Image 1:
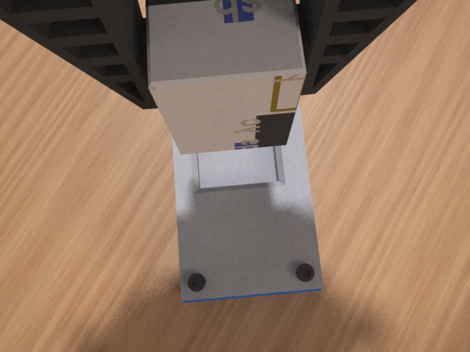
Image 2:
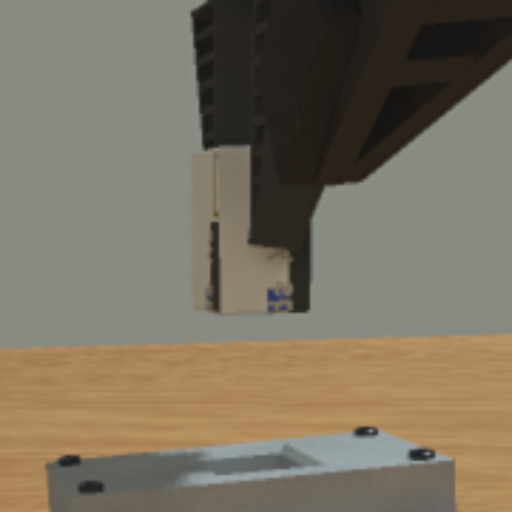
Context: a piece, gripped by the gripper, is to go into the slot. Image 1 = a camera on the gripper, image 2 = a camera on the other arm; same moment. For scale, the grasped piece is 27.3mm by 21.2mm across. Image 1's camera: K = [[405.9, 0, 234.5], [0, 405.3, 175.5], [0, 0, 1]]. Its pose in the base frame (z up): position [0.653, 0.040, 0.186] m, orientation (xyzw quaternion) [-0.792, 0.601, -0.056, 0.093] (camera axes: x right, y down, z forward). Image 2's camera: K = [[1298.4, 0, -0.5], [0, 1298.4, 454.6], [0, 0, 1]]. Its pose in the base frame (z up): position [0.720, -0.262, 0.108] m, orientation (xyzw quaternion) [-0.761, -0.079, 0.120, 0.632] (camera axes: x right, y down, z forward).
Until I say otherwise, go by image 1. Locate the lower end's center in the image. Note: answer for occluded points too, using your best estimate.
[230, 113]
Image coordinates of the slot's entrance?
[236, 153]
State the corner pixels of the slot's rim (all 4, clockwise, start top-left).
[194, 127], [272, 120], [279, 180], [198, 187]
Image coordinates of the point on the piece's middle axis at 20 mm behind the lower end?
[226, 75]
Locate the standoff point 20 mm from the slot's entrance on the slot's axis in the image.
[234, 135]
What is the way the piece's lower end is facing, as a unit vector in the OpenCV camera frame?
[0.03, 0.26, 0.96]
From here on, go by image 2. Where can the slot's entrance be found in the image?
[252, 458]
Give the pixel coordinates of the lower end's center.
[249, 310]
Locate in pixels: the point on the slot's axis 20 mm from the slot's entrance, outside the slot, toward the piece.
[248, 377]
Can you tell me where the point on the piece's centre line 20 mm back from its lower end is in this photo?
[249, 225]
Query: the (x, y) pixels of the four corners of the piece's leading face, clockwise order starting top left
[195, 309], [273, 306], [306, 312], [222, 315]
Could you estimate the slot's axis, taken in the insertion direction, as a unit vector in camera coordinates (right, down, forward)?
[0.08, 0.98, 0.17]
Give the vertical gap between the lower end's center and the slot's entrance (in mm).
35.9
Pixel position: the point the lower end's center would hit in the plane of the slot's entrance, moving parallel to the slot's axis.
[256, 457]
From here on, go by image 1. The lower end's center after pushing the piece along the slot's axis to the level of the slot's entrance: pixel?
[233, 150]
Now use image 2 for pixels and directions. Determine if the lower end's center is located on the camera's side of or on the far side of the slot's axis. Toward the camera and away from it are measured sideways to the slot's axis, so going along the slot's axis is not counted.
far side
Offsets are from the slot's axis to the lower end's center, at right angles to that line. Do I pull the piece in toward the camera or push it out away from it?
Pull it in toward the camera, 1.0 mm.
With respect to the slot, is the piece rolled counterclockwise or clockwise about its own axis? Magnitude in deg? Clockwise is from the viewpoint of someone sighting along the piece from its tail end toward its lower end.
0°
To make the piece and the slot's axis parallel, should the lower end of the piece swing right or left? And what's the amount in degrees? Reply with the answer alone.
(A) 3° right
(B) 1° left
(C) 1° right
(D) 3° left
A
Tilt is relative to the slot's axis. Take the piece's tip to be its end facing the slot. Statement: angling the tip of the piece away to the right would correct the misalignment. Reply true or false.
true
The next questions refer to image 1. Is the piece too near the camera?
No
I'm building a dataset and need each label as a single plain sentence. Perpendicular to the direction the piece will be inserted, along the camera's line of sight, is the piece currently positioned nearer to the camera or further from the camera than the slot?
It is positioned further from the camera.
